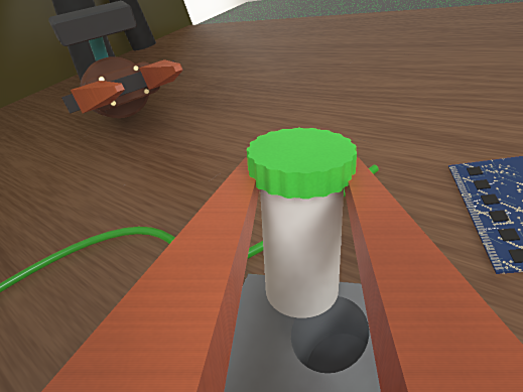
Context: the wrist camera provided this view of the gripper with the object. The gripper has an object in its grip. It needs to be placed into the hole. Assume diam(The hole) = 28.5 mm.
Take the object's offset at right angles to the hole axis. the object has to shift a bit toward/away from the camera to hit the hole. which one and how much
toward, 15.5 mm
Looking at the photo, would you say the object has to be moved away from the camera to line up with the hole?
No
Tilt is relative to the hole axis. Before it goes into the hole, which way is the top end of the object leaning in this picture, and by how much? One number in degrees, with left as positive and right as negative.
-14°
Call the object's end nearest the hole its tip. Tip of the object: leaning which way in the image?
Left
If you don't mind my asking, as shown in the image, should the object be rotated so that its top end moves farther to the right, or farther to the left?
Its top end should move 14° farther to the left.
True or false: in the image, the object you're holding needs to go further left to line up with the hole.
False
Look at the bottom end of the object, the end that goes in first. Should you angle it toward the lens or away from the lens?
away
